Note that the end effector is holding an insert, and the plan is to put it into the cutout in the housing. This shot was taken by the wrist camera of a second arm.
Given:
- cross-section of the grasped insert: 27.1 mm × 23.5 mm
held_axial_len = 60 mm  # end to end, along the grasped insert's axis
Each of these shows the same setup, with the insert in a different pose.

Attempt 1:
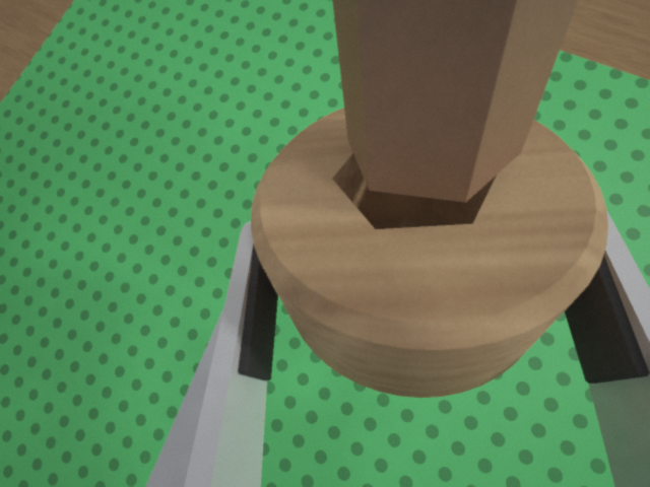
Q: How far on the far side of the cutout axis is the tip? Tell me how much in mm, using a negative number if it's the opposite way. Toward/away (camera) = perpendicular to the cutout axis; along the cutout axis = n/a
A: 2.3
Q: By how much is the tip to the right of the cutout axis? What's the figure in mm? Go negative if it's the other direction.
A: 1.8
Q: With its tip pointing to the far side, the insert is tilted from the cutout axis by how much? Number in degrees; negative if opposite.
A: -0.8

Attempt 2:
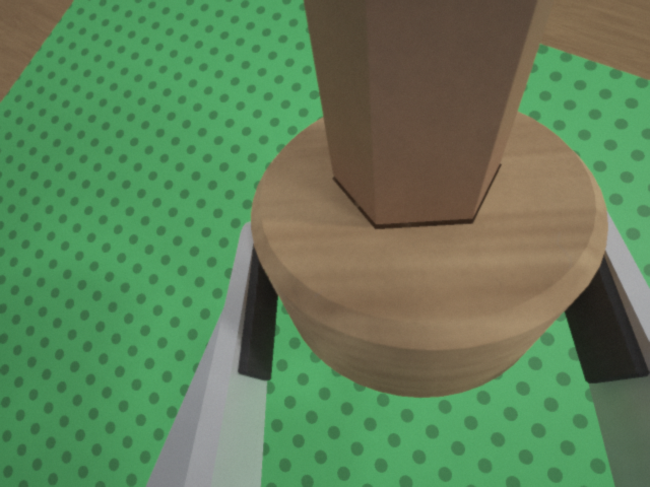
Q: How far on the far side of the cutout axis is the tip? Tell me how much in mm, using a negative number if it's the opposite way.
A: 0.0
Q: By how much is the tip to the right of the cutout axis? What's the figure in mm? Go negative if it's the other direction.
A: 0.0
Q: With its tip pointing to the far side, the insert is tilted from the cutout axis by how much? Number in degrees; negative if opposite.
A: 0.0

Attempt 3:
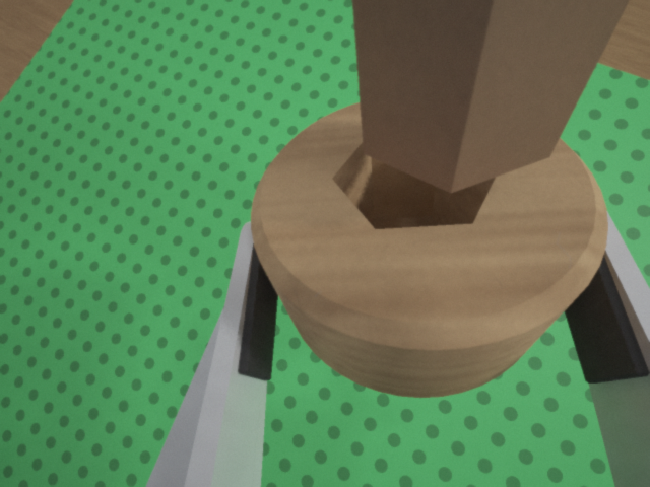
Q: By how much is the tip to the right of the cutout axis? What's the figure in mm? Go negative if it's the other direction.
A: 4.6
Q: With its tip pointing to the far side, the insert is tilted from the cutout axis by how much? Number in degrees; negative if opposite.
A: 2.5
